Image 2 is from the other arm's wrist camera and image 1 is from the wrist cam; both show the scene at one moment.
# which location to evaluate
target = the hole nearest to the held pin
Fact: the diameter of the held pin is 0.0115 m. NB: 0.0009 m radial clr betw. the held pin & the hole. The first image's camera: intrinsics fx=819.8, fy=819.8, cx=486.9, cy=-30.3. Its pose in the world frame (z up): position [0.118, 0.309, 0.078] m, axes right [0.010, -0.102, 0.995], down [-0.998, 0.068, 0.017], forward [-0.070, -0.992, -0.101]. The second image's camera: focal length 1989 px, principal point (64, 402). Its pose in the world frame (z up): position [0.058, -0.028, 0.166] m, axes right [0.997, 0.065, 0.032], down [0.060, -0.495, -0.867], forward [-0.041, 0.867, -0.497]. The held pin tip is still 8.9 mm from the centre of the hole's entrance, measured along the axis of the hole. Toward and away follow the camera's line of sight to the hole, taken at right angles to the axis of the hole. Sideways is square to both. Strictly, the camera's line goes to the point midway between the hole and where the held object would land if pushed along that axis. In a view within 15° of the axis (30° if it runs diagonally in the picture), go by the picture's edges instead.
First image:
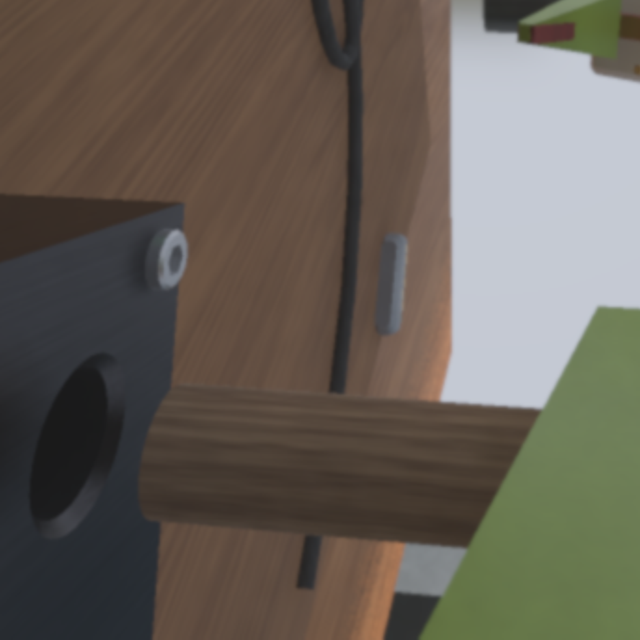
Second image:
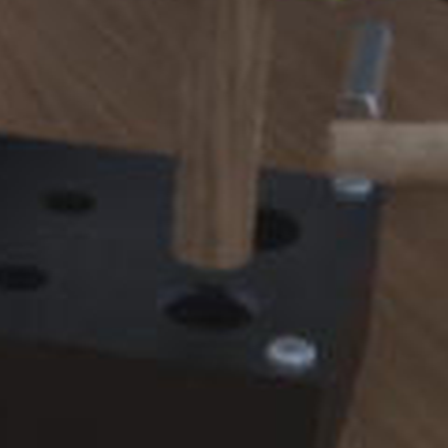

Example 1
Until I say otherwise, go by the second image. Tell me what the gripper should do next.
It's lined up and straight, so slide it straight in.
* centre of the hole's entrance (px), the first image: (82, 441)
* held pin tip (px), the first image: (169, 449)
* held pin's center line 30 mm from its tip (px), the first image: (478, 473)
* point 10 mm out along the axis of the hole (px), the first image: (180, 449)
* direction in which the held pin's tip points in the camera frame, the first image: [-0.99, -0.02, 0.10]
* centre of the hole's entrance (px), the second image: (208, 306)
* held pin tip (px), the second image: (211, 251)
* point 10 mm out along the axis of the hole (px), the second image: (213, 245)
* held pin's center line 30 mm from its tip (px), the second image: (226, 57)
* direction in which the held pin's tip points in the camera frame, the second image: [-0.03, 0.87, 0.50]
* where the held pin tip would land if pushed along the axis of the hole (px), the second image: (207, 305)
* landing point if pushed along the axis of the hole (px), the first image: (82, 442)
